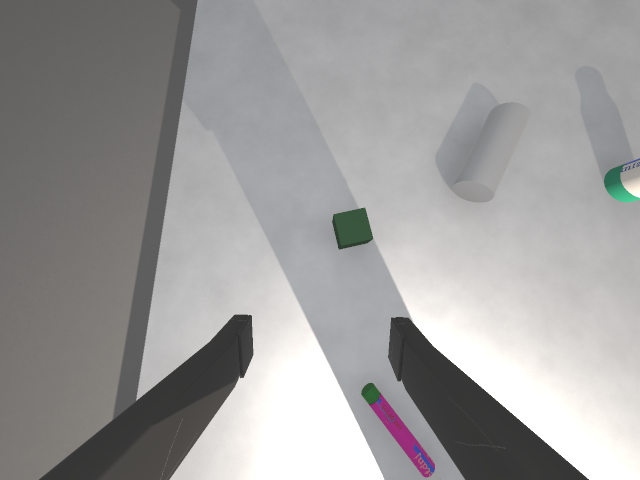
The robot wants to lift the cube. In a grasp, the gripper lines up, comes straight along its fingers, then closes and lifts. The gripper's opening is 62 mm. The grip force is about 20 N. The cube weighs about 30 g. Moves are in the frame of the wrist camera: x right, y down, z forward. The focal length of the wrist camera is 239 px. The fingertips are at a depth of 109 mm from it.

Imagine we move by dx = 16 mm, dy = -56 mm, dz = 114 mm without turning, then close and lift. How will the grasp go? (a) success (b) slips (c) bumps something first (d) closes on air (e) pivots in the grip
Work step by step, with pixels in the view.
Open fingertips: (304, 226) and (371, 227)
Their height above the table: 42 mm
Way in: clear.
Between the pads: nothing. They close 7 mm short of it.
Answer: d
